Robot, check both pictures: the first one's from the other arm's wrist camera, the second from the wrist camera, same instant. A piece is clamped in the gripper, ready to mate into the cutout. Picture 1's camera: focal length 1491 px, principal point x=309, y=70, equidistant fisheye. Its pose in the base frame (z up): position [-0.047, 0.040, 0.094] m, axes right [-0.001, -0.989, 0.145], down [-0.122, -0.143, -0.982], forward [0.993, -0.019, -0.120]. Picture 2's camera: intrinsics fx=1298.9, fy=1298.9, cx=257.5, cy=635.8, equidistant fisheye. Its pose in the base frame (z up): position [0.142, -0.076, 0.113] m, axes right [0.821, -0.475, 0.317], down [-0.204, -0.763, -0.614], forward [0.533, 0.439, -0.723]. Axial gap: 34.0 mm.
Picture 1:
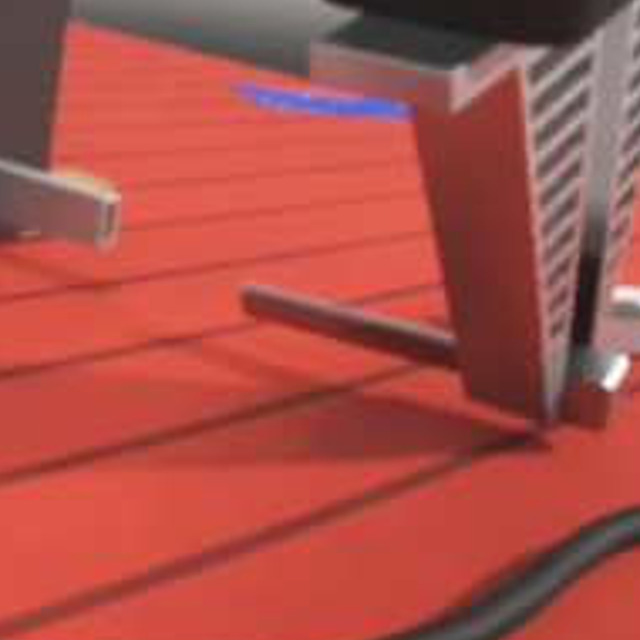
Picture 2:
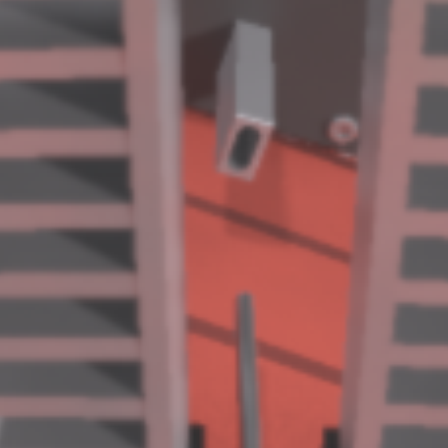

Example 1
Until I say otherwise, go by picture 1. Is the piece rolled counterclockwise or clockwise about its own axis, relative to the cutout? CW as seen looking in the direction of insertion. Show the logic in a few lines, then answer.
Across its tip, its midline runs from x=244, y=282 to x=245, y=314
Matched to the cutout, that would run from x=247, y=281 to x=242, y=316
So it's rolled about 18° counterclockwise
Answer: Counterclockwise
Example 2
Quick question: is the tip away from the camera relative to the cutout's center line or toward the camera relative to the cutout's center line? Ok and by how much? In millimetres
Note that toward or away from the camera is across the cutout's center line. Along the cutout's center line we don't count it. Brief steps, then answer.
Picture 1: tip at x=244, y=298, cutout at x=109, y=222
Picture 2: tip at x=244, y=314, cutout at x=243, y=148
Let g be the gap along the axis, d the offset away from picture 1's camera, and s the offset downward in picture 1
s ≈ 7.0 mm
In picture 1 it looks 31.0 mm out along the axis: 0.83 g + 0.56 d - 0.01 s = 31.0
In picture 2 it looks 0.2 mm across the axis (right is positive): 0.82 d - 0.58 s = 0.2
Solving: g = 33.9 mm, d = 5.2 mm
Answer: Away, 5.2 mm
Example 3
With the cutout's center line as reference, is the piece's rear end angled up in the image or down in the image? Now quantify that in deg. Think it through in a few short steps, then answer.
Tip at x=244, y=298
50 mm back along its center line: x=469, y=358
If it were straight, that would be at x=466, y=364
The difference has a component of 6.9 px up in the image
At about 5.21 px/mm, that's 6.9 / 5.21 = 1.3 mm
Its rear end leans asin(1.3 / 50) = 1° that way, so its tip points down in the image
Answer: Up, 1 deg
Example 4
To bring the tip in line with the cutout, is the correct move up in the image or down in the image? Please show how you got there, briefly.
Tip at x=244, y=298, cutout at x=109, y=222
Gap along the axis ≈ 34.0 mm
Pushed straight in, it lands at x=112, y=257
Its miss has a component of 32.4 px down in the image
Scale that way ≈ 4.62 px/mm
Offset = 32.4 / 4.62 = 7.0 mm
Answer: Up
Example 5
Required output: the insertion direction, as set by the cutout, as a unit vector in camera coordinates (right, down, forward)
[-0.86, -0.18, 0.48]
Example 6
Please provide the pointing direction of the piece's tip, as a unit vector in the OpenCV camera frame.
[-0.87, -0.16, 0.46]
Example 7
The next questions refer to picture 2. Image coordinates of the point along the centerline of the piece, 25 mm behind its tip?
x=248, y=424
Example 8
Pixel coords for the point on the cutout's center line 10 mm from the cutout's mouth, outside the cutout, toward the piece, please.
x=243, y=179
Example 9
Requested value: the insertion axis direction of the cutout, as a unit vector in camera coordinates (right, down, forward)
[-0.01, -0.76, 0.65]
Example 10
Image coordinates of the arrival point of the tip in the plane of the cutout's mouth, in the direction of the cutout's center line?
x=244, y=195
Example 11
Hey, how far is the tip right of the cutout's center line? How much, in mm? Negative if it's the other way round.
+0.2
